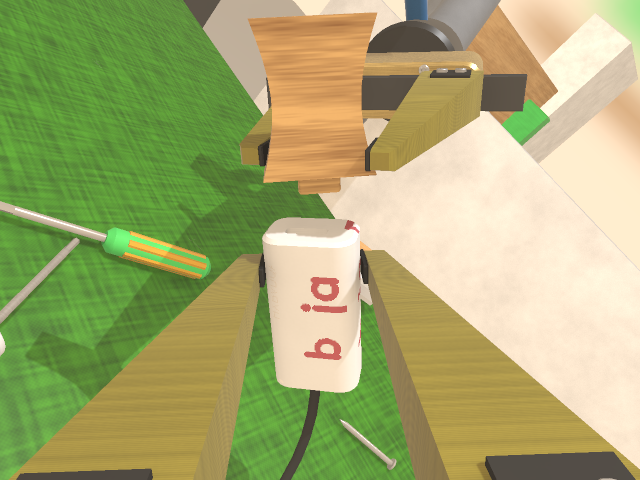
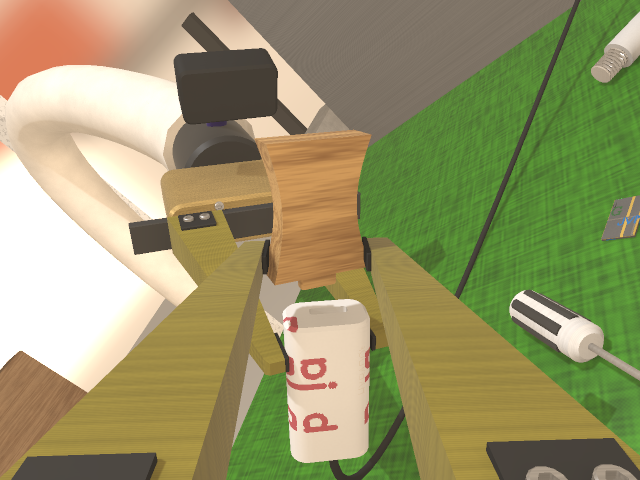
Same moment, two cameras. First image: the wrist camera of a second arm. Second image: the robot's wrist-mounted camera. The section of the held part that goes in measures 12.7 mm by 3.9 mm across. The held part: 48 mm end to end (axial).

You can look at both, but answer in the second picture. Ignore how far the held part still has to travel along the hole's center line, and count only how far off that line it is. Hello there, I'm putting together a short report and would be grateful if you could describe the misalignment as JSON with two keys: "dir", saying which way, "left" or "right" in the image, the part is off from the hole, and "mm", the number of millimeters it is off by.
{"dir": "left", "mm": 3.5}
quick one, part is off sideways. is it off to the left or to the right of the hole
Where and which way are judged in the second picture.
to the left
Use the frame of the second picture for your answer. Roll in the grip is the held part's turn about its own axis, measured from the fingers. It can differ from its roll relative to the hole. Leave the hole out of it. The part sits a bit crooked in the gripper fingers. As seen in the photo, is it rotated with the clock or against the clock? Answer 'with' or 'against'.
against
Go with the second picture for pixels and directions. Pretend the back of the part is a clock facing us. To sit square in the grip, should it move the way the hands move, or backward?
It should move the way the hands move, 22°.
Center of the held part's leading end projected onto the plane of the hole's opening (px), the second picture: (318, 316)
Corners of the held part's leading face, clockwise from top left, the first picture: (299, 190), (338, 188), (340, 192), (299, 194)
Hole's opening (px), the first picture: (306, 231)
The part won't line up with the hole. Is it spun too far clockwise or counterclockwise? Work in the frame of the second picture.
It's spun 16° too far counterclockwise.
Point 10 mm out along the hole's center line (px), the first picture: (304, 200)
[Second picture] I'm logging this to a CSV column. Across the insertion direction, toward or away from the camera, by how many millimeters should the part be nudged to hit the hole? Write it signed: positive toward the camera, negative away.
-4.0
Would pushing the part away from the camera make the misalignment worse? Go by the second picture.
No
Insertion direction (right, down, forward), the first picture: [0.04, 0.91, 0.42]
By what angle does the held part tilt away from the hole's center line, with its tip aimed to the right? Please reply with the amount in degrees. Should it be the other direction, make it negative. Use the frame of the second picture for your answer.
0
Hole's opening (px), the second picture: (328, 310)
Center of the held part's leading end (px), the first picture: (319, 191)
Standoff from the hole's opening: 11.7 mm
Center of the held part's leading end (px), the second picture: (317, 284)
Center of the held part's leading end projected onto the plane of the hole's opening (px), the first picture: (321, 227)
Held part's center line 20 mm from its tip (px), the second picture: (315, 227)
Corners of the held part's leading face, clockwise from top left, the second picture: (298, 286), (331, 279), (336, 283), (302, 290)
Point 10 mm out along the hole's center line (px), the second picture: (327, 284)
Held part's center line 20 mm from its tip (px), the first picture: (316, 124)
